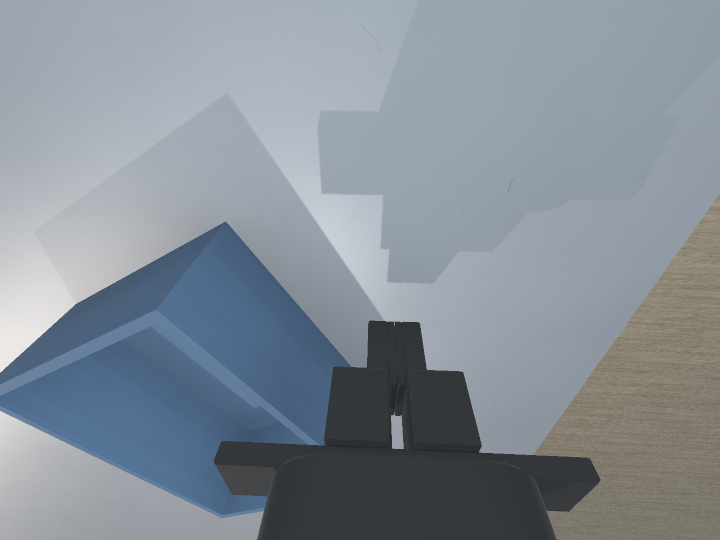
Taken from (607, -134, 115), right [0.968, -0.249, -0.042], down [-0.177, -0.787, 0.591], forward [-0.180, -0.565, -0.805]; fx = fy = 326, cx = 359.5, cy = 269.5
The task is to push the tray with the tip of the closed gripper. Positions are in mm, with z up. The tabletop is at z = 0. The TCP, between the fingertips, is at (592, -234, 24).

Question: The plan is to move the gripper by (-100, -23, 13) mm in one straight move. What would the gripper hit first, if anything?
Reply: The tray

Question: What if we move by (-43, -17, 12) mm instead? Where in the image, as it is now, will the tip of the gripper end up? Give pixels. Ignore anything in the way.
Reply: (303, 398)

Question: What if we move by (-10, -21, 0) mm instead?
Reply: (380, 372)
